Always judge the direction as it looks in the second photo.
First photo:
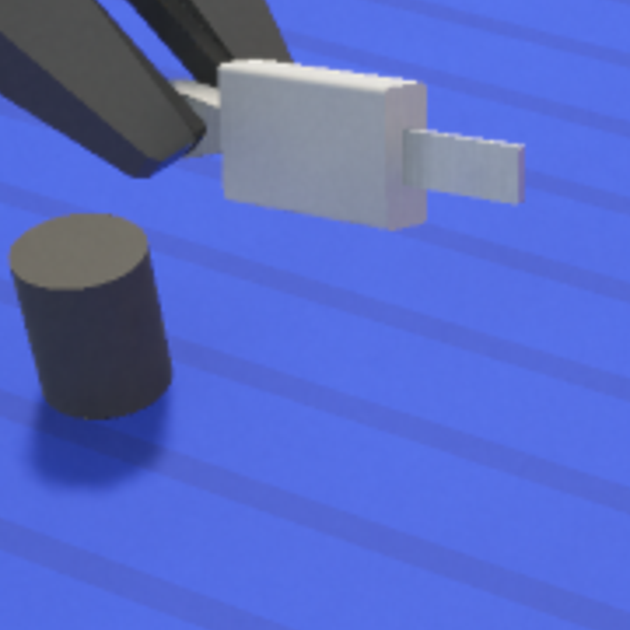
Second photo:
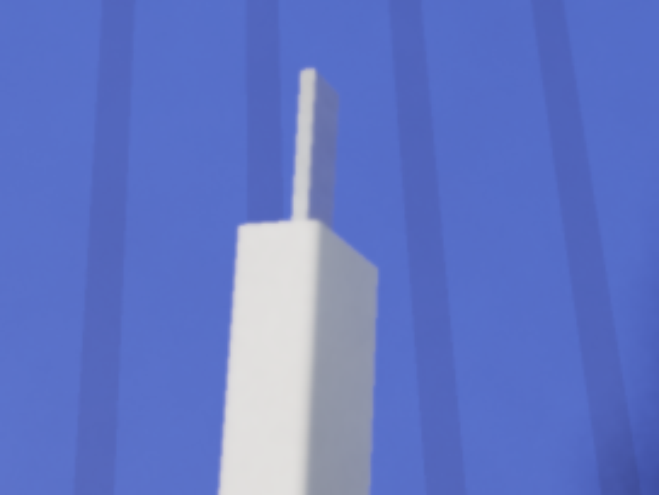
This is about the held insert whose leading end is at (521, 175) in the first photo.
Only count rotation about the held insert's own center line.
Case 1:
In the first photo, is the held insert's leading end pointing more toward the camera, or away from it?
toward
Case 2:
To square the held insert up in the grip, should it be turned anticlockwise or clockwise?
clockwise
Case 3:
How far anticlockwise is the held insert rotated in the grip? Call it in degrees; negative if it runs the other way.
+19
